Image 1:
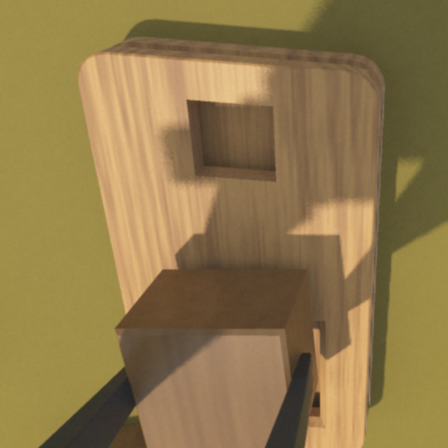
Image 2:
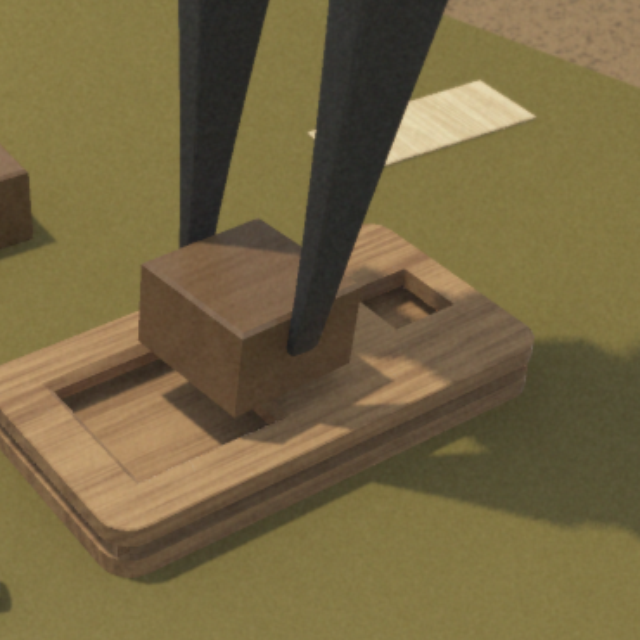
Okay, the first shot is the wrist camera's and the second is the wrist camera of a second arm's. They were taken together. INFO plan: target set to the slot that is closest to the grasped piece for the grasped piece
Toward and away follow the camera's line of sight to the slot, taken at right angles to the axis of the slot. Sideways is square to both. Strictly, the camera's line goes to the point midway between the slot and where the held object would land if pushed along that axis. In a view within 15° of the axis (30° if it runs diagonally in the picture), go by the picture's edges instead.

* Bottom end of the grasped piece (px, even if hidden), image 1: (245, 325)
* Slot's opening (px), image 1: (251, 372)
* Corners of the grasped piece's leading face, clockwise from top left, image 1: (168, 270), (304, 270), (315, 375), (191, 374)
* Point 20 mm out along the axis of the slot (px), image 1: (226, 437)
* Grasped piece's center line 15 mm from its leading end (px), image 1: (224, 369)
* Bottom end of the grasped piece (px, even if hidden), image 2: (242, 354)
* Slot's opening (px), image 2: (163, 399)
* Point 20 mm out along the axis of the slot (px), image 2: (163, 329)
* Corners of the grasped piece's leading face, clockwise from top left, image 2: (143, 344), (249, 298), (343, 365), (234, 417)
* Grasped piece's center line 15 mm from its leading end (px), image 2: (248, 301)
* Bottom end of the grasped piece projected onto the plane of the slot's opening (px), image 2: (242, 369)
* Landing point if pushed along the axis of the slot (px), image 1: (250, 313)
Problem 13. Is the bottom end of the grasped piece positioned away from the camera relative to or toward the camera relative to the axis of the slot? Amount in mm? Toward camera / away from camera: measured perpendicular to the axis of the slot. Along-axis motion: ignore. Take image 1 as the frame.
20 mm toward
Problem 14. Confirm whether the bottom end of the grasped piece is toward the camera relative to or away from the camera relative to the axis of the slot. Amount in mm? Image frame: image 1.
20 mm toward
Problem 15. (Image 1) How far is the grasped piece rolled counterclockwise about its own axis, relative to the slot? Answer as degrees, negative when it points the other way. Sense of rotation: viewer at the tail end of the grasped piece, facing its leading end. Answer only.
5
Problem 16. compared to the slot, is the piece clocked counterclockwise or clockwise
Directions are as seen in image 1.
counterclockwise
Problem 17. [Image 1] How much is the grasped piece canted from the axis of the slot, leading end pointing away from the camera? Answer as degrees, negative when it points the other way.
3
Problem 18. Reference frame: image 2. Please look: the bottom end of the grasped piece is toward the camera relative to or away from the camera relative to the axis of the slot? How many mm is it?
12 mm away
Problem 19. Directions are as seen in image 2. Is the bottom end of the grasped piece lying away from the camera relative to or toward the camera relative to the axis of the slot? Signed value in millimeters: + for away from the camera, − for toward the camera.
12
